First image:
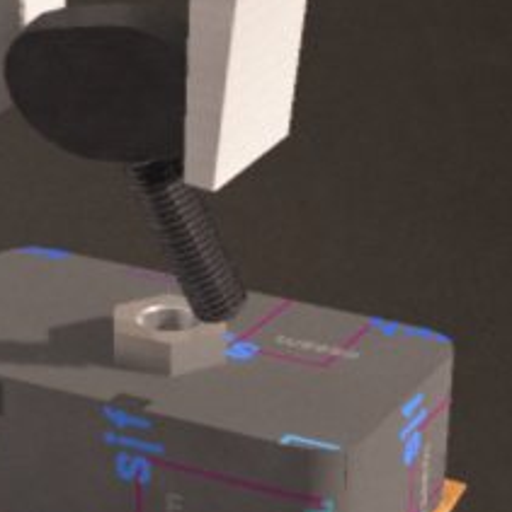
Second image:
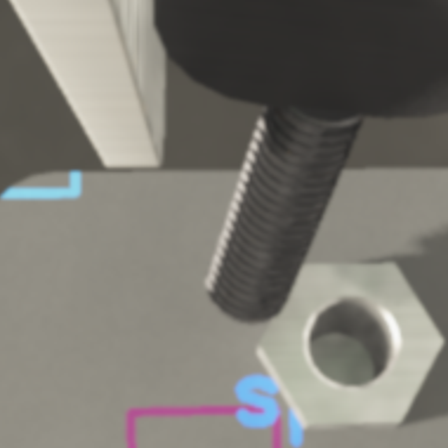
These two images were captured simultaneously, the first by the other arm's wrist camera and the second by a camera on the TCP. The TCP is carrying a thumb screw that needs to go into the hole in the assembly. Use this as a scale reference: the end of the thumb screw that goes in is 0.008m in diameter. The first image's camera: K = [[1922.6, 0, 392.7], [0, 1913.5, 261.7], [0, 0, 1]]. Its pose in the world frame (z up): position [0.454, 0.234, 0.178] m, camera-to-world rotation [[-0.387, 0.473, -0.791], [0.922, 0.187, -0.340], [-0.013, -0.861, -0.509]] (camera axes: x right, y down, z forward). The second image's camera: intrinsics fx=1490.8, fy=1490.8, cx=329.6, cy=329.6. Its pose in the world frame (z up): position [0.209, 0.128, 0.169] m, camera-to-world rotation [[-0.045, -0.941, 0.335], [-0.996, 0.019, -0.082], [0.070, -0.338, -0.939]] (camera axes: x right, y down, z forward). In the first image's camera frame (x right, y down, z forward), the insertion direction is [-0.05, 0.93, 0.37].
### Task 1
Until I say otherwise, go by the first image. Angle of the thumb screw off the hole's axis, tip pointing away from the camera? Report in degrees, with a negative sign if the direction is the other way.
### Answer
+16

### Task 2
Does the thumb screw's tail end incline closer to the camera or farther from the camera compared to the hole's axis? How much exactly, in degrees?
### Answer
Closer, 16°

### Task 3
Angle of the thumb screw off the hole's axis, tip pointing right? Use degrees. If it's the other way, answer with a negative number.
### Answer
+21

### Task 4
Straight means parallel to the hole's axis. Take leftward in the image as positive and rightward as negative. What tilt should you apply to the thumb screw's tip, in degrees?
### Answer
21°

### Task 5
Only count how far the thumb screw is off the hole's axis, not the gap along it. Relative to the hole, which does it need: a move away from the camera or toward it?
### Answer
away

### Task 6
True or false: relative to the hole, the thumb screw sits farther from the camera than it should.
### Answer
False
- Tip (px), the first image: (221, 305)
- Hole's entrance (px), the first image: (170, 318)
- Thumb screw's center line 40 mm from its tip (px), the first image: (110, 70)
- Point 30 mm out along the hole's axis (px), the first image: (172, 115)
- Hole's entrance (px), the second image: (351, 342)
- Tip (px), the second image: (246, 290)
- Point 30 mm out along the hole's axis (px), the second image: (387, 278)
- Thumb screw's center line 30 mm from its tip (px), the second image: (330, 69)
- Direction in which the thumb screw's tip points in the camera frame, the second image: [-0.26, 0.54, 0.80]
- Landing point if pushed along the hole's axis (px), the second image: (245, 301)
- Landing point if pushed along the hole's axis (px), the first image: (220, 342)
